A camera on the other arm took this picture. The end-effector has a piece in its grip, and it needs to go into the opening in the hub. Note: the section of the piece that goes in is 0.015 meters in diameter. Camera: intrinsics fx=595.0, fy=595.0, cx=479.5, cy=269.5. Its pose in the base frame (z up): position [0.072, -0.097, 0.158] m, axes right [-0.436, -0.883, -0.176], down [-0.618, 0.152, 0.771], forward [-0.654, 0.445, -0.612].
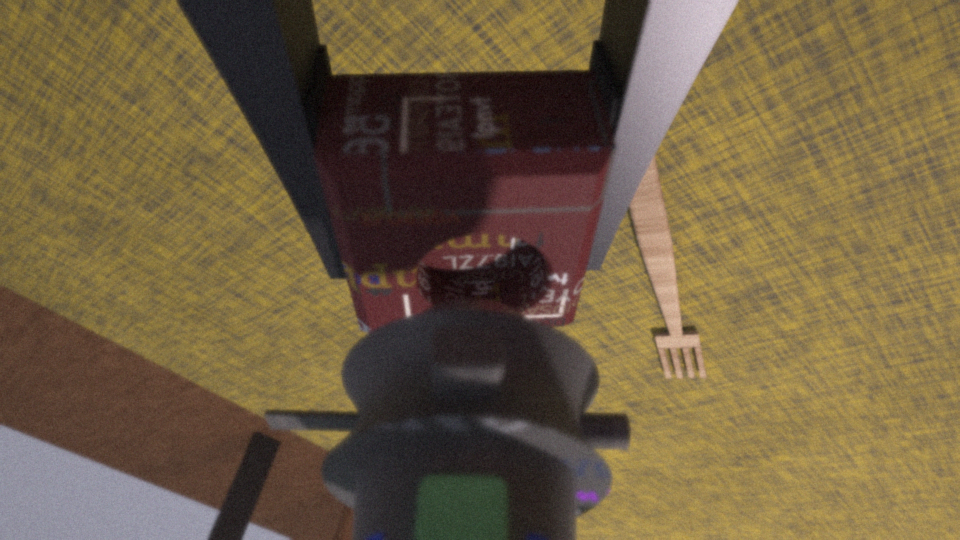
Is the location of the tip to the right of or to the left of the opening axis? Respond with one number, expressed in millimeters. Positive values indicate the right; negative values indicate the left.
-1.7
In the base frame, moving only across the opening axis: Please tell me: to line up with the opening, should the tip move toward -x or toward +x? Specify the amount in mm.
4.1 mm -x
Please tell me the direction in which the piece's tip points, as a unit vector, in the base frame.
[0.01, 0.17, -0.99]
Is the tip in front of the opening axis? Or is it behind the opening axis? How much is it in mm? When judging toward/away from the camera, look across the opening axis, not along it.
3.8 mm in front
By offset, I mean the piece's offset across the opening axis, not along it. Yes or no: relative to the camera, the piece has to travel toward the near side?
No
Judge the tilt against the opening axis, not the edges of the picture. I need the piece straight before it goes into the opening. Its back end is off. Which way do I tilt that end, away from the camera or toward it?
Away from the camera.
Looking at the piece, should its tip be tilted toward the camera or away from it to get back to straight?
toward
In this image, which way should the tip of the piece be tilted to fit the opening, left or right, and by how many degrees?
Left, 4.2 degrees
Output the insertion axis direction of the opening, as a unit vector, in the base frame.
[0.10, 0.20, -0.97]
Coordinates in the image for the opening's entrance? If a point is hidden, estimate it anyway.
(482, 281)
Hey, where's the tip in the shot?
(472, 339)
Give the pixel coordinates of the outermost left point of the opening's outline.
(415, 285)
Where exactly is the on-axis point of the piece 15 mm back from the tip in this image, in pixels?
(467, 470)
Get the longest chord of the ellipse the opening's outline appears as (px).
134
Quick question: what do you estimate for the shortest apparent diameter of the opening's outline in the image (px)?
81
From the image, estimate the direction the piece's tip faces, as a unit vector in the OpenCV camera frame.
[0.02, -0.74, 0.67]
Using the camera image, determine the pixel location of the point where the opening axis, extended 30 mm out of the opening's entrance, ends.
(500, 530)
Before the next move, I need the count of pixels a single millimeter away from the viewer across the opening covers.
4.7
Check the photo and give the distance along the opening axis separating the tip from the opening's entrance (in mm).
10.8
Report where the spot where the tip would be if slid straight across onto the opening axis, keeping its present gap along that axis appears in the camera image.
(487, 355)
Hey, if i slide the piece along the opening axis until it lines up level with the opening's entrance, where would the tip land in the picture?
(468, 263)
